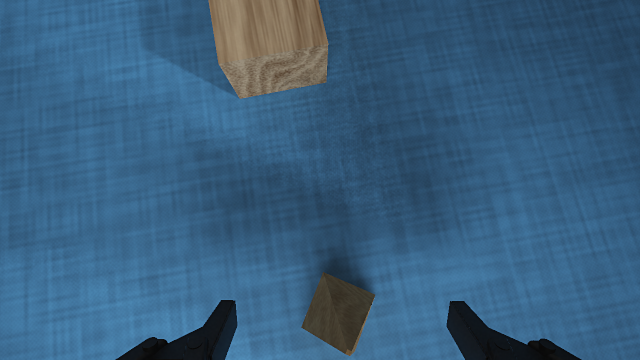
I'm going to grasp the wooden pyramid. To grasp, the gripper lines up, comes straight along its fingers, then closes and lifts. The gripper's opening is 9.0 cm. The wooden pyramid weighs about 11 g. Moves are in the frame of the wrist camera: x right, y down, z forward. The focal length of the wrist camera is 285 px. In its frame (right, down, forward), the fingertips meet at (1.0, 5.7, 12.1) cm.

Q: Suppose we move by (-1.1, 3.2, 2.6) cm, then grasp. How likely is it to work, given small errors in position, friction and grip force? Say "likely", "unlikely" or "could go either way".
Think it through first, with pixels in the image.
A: Open fingertips: (229, 351) and (403, 351)
Their height above the table: 0.8 cm
Way in: clear.
The fingers overlap it by 0.7 cm from their tips.
They meet a corner or a slope.
That's too steep for friction to hold.
Answer: unlikely

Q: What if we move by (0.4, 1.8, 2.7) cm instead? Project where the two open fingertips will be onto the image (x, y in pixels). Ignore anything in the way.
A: (258, 324) and (431, 324)

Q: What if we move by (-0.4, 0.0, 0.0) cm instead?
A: (227, 312) and (438, 313)

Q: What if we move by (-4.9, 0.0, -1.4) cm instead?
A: (95, 329) and (333, 330)

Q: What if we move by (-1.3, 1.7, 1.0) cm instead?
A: (213, 340) and (409, 341)
